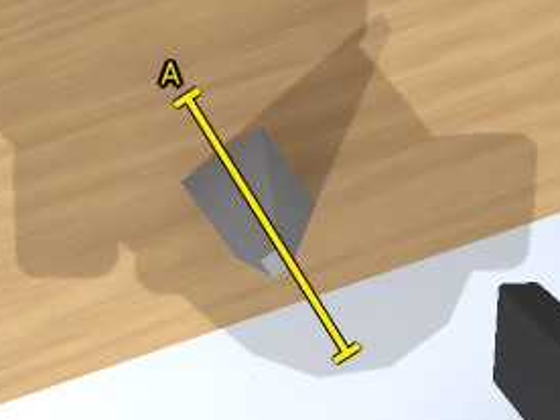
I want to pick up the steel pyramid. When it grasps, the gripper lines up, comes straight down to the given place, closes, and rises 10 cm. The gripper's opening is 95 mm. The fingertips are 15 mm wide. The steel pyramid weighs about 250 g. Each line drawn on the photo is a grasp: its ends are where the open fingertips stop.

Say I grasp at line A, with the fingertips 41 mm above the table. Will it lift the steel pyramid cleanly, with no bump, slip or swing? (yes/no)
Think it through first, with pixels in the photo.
Open fingertips: (187, 97) and (346, 353)
Way in: clear.
The fingers overlap it by 25 mm from their tips.
Width at the pads: 17 mm
Once gripped, the pads press on it about 10° from head-on.
Weight: about 250 g
Center of mass: (255, 210), 1 mm horizontally from the middle of where it's gripped
The pads can hold that.
Answer: yes
